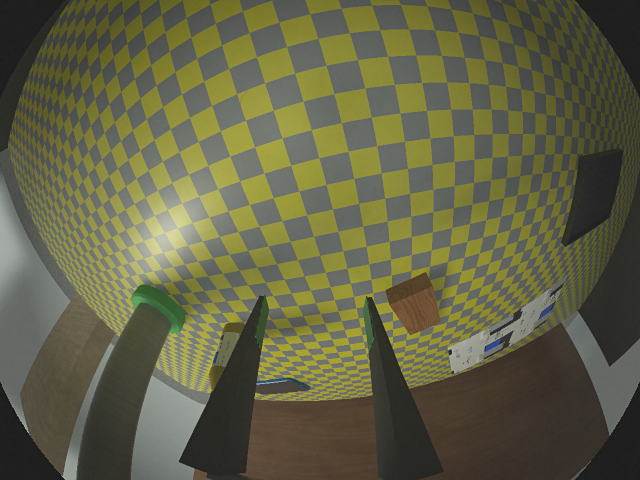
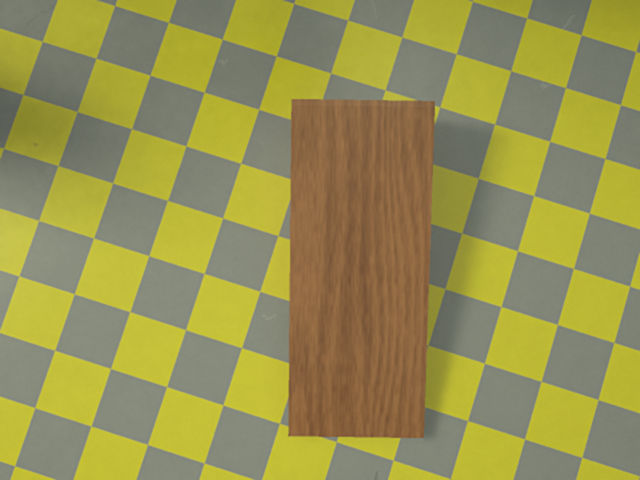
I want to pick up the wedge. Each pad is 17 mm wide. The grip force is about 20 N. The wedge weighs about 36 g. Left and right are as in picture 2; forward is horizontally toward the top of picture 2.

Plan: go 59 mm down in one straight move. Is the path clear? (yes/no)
no
